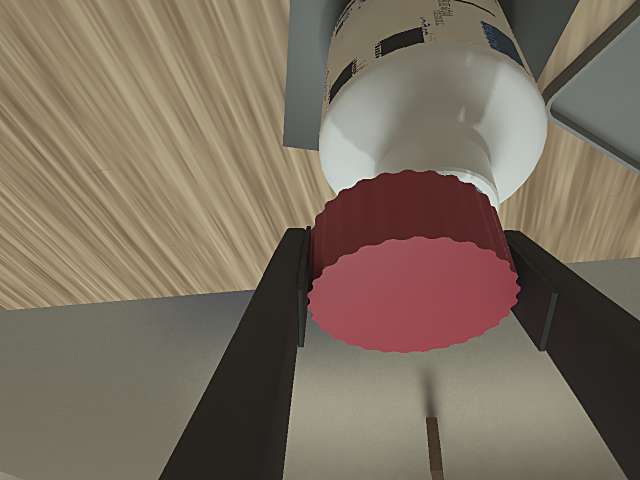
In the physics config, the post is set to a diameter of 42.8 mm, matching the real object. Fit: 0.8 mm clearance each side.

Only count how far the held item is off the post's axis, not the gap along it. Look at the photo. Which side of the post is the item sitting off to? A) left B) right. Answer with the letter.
A

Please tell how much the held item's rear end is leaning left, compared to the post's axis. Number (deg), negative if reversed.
-2

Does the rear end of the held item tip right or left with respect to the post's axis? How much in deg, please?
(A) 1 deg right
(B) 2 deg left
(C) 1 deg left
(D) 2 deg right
D

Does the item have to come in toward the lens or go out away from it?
out
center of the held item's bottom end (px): [402, 240]
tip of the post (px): [436, 214]
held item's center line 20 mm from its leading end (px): [410, 302]
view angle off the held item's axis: 50 deg
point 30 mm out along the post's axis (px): [446, 283]
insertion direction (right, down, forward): [0.07, -0.76, 0.65]
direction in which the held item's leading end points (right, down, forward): [0.03, -0.75, 0.66]
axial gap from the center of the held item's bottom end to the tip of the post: 32.7 mm
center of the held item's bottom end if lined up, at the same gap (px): [447, 291]
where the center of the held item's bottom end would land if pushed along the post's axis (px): [396, 163]
